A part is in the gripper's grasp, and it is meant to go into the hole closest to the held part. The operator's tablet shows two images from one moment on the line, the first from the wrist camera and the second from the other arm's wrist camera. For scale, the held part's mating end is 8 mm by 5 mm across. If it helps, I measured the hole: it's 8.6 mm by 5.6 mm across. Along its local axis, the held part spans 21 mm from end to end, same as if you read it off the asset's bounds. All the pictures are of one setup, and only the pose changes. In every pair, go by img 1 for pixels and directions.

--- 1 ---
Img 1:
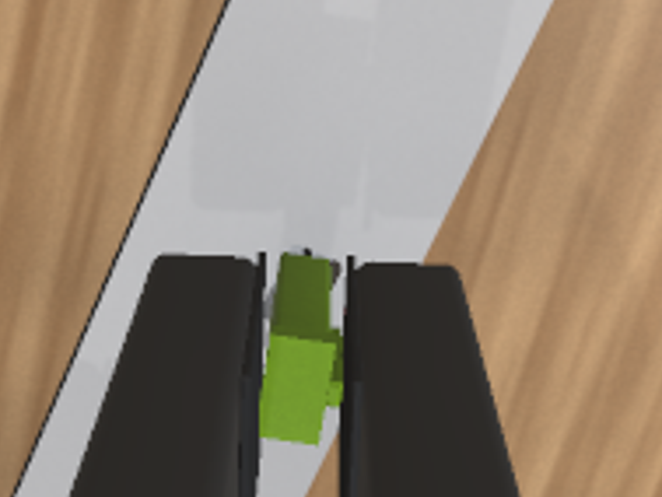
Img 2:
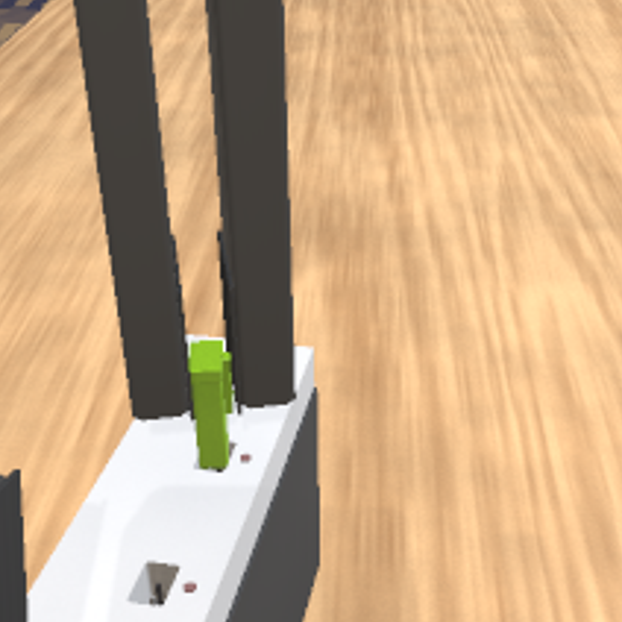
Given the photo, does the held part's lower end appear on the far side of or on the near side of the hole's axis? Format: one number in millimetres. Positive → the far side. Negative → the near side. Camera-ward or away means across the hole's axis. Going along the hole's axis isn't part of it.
0.1
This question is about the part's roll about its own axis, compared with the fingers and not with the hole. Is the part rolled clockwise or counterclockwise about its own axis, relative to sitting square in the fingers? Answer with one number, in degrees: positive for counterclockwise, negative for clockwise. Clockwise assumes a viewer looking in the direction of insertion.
-7
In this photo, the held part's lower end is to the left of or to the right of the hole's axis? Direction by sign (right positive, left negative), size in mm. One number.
-0.1
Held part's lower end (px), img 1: (299, 291)
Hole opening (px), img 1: (301, 290)
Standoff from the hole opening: 0.1 mm

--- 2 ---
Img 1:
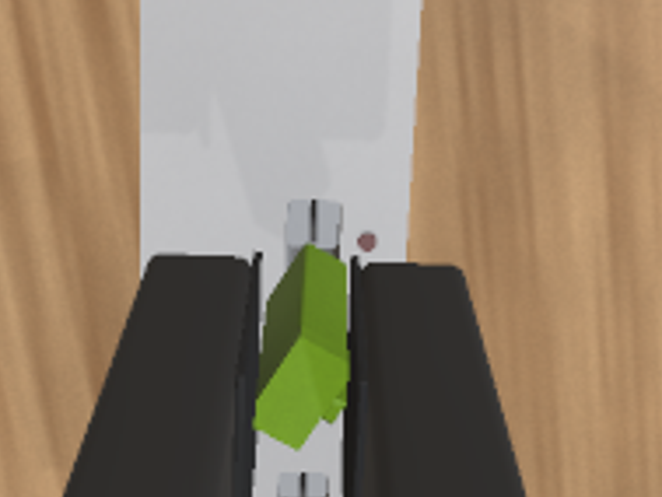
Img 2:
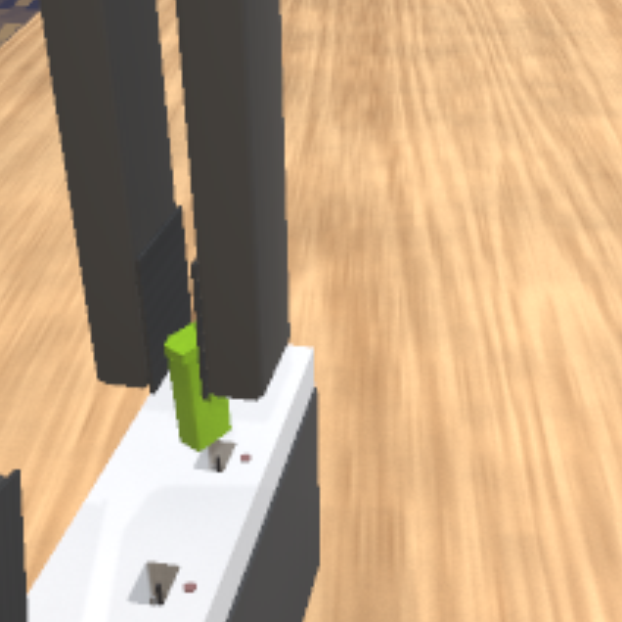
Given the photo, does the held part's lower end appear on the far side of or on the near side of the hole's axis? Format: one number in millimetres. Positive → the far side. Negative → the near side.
2.3
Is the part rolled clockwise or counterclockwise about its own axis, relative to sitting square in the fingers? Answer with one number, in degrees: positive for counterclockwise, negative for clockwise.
-29
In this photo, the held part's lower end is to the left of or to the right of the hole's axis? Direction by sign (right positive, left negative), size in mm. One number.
-0.5
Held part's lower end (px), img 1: (306, 283)
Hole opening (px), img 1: (313, 239)
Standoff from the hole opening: 6.0 mm

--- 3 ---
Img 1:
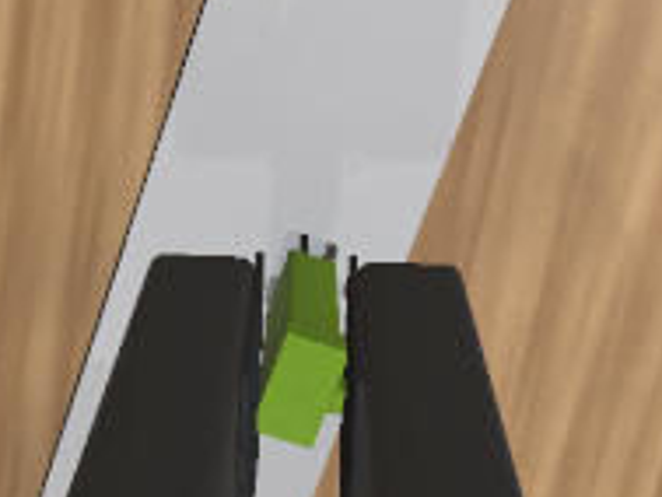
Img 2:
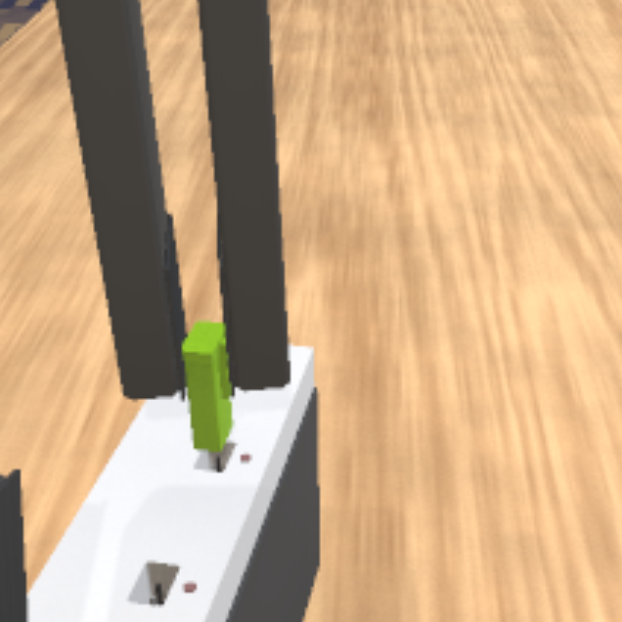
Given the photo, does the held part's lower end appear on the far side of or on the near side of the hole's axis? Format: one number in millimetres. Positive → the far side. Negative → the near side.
0.0
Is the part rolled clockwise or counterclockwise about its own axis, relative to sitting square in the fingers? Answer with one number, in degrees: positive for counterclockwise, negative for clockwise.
-17
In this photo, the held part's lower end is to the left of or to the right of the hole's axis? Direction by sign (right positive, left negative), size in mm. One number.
0.0
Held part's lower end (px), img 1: (300, 289)
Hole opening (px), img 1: (300, 274)
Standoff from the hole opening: 3.9 mm

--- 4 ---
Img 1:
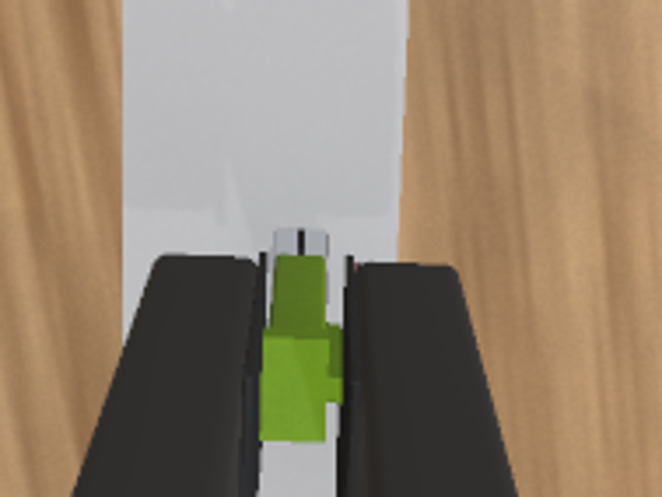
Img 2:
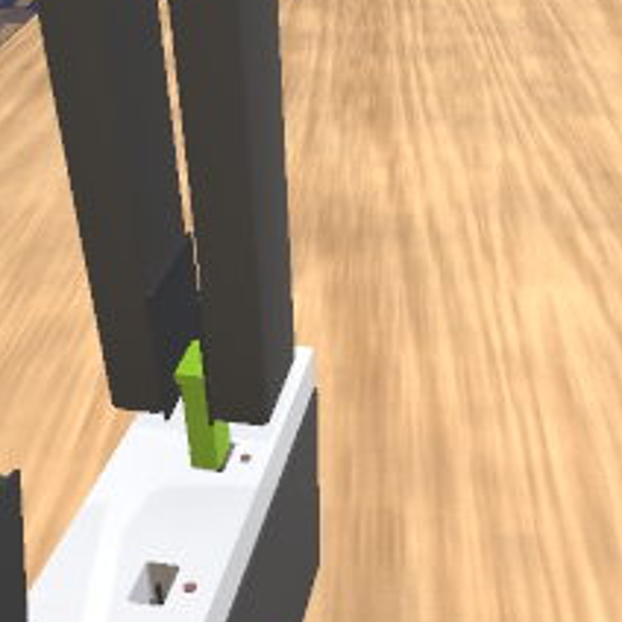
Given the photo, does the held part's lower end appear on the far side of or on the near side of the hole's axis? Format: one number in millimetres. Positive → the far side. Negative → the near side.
1.8
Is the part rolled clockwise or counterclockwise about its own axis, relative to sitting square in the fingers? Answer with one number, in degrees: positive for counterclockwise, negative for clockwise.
0
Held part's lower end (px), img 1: (299, 291)
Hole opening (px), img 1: (299, 269)
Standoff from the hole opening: 1.5 mm

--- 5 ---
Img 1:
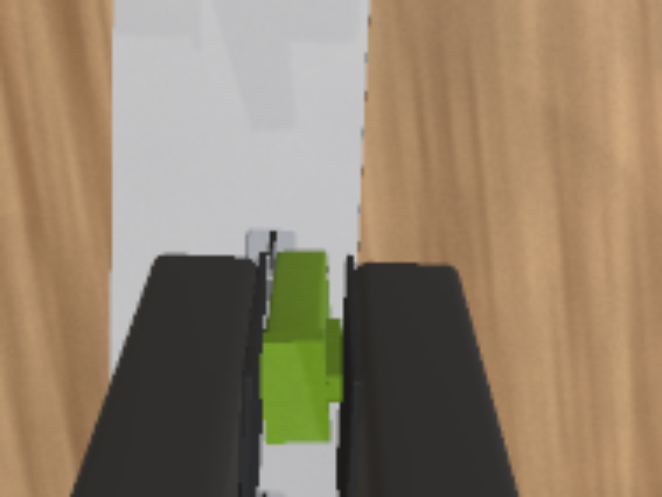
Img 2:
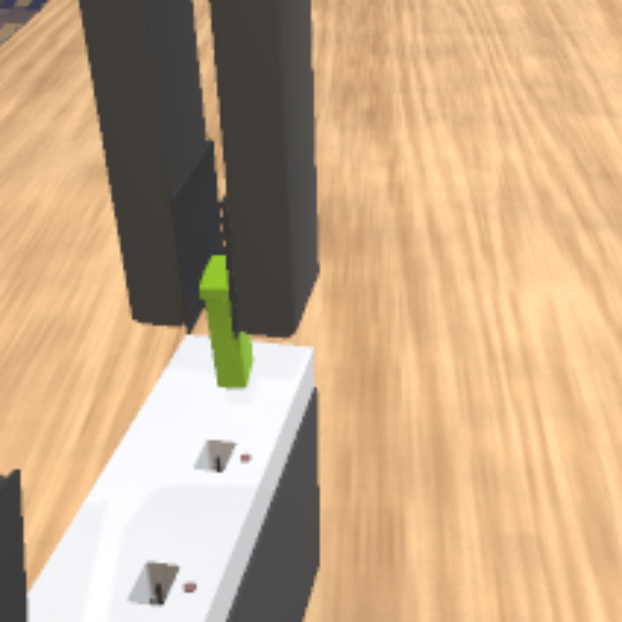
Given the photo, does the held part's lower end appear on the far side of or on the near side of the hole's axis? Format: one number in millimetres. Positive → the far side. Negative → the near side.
-3.5
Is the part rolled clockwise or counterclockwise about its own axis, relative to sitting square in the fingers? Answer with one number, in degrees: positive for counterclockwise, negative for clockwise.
6
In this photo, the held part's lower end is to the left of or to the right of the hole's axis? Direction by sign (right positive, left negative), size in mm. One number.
3.7
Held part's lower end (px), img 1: (303, 286)
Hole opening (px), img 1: (270, 266)
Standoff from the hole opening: 15.8 mm
